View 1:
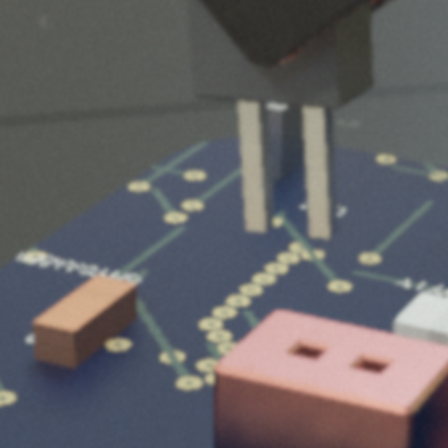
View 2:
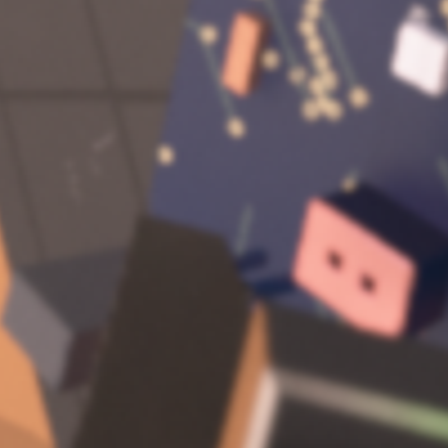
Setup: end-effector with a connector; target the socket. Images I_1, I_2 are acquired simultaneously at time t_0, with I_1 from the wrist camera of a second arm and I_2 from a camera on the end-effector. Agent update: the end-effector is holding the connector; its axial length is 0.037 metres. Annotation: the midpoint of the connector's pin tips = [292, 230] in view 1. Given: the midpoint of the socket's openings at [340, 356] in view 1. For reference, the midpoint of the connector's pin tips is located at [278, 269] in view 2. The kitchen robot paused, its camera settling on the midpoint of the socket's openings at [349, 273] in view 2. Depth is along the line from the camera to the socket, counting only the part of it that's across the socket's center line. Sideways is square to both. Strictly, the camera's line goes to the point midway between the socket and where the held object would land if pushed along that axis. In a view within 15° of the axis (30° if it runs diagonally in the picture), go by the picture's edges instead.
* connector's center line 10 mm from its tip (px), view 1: [285, 98]
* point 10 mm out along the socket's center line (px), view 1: [343, 233]
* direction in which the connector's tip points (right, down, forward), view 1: [-0.01, 0.95, 0.32]
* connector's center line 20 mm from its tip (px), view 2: [154, 299]
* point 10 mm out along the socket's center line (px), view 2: [300, 297]
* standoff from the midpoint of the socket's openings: 9.1 mm
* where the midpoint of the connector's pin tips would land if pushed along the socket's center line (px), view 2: [323, 249]
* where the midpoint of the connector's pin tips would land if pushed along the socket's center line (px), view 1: [290, 340]
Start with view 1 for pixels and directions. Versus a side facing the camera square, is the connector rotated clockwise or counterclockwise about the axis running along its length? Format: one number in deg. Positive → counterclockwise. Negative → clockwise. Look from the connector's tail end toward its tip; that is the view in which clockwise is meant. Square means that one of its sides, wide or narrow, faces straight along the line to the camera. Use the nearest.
-27
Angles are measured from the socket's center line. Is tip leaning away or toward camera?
toward
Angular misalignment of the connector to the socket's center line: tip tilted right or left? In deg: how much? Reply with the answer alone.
4 deg right
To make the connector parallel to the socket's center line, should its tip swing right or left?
left
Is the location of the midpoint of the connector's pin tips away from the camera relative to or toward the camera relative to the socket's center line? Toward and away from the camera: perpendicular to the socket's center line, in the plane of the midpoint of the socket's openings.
away
